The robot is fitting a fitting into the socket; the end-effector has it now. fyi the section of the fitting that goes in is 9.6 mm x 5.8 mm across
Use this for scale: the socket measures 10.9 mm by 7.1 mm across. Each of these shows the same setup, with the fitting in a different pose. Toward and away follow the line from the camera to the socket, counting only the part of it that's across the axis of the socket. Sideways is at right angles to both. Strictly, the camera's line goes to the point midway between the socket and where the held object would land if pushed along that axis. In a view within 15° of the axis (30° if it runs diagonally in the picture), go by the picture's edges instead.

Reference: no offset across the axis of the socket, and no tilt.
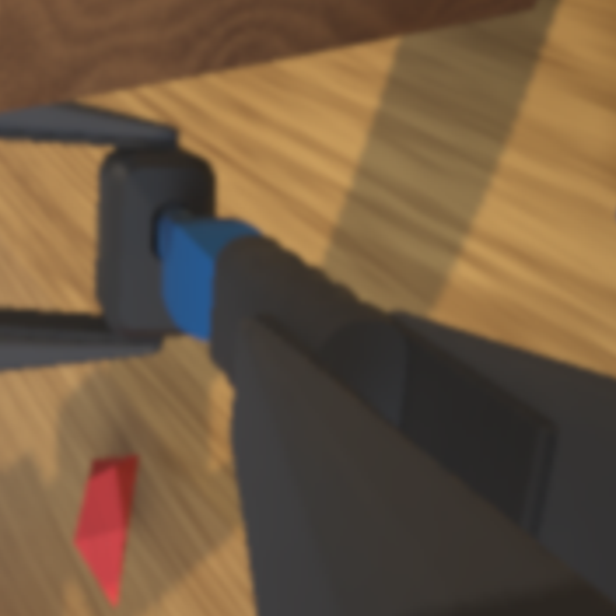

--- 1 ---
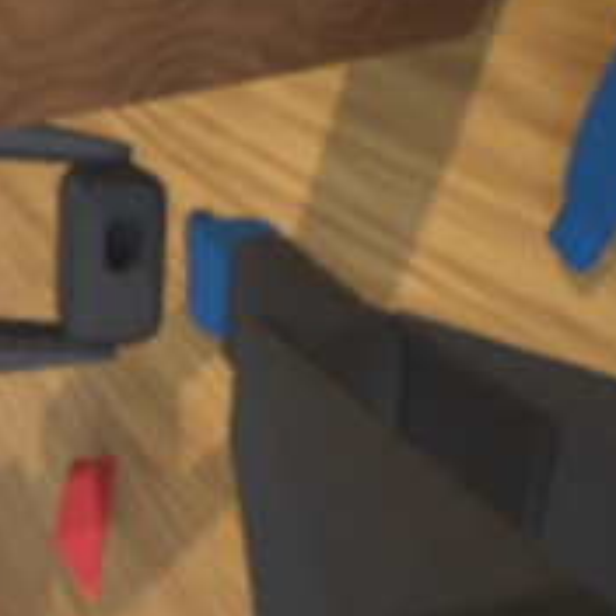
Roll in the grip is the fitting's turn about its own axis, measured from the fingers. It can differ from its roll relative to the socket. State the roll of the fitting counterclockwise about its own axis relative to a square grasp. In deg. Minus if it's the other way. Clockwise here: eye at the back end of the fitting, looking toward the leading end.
0
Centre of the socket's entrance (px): [123, 246]
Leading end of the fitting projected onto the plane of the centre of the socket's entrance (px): [185, 221]

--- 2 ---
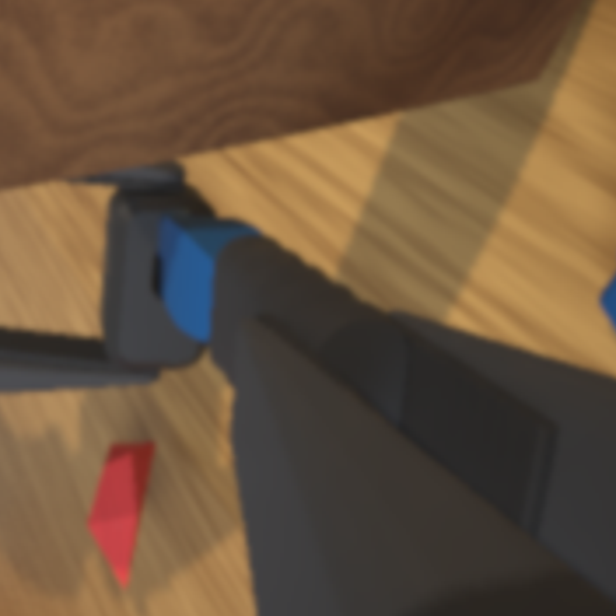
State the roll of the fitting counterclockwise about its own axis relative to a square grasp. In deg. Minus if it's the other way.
0
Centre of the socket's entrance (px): [172, 272]
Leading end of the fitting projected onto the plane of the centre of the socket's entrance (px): [169, 225]

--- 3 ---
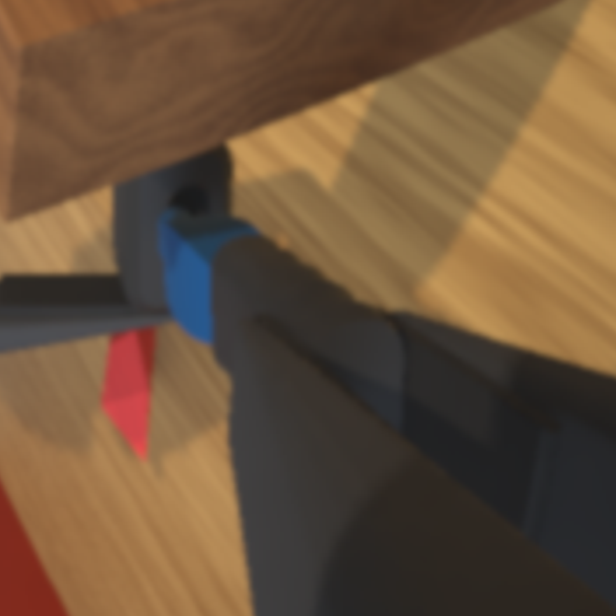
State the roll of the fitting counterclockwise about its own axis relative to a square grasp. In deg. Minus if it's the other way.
5
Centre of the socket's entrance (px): [189, 215]
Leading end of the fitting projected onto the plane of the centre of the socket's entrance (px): [172, 229]

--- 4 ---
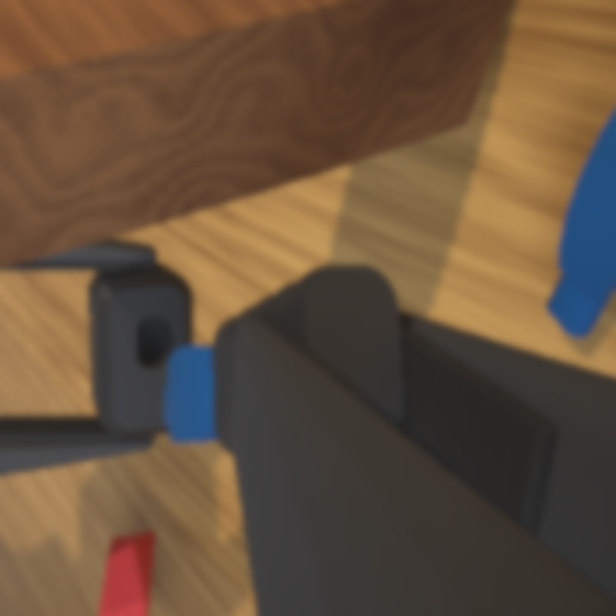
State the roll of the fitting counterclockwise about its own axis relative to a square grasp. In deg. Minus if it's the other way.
0
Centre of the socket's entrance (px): [154, 343]
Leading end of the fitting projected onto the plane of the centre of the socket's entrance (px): [154, 368]

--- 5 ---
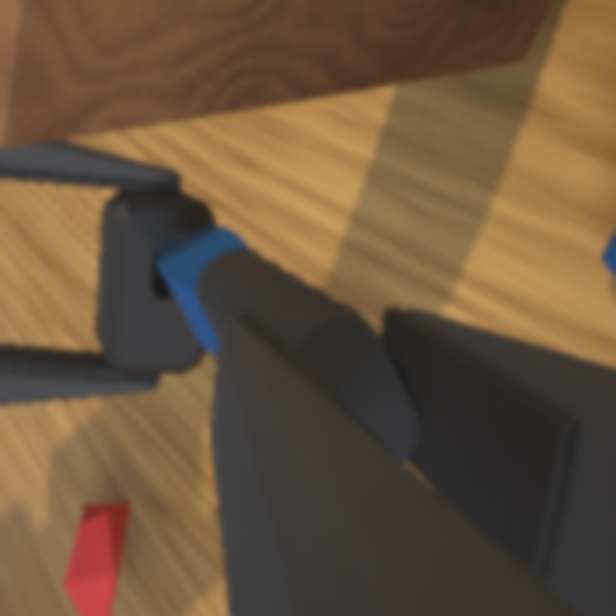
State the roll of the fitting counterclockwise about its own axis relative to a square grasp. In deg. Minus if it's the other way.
30
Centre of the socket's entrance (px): [171, 272]
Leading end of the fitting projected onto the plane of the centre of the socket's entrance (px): [171, 250]

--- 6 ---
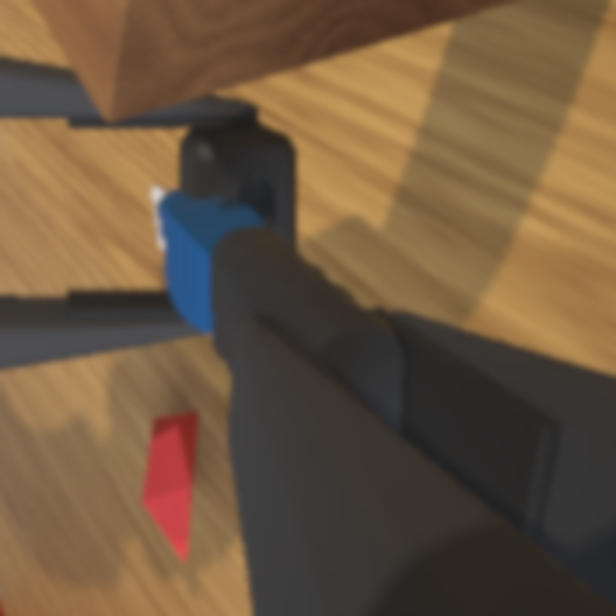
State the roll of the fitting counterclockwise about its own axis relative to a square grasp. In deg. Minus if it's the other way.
6
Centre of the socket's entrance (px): [257, 207]
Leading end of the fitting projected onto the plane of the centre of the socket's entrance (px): [168, 210]

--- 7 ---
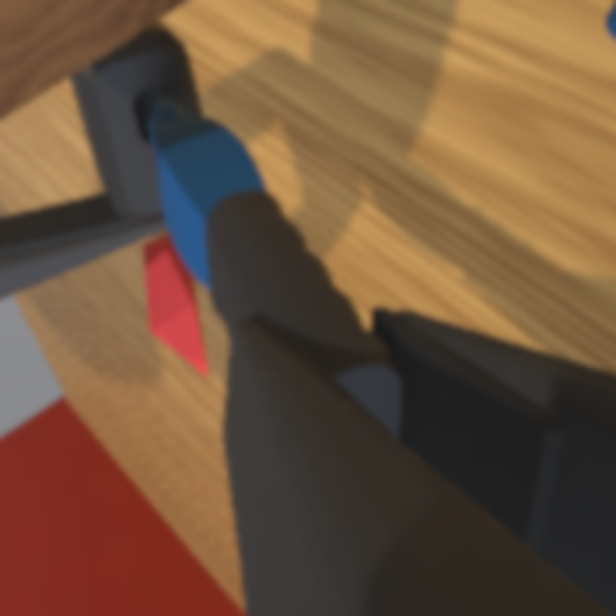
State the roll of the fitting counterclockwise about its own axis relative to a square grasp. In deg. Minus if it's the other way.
12
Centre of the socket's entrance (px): [156, 115]
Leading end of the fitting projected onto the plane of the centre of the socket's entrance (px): [159, 117]
